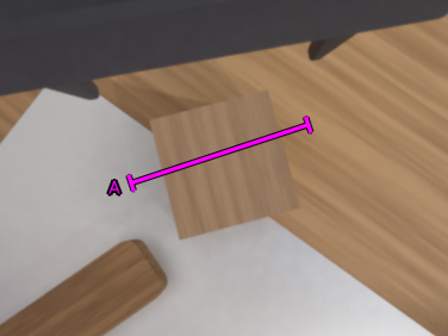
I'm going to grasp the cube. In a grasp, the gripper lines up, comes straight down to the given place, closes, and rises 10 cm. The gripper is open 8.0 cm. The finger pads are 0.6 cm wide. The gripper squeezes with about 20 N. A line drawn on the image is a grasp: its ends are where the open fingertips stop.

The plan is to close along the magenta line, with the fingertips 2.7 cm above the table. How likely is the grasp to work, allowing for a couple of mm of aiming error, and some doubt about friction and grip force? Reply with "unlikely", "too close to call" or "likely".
likely
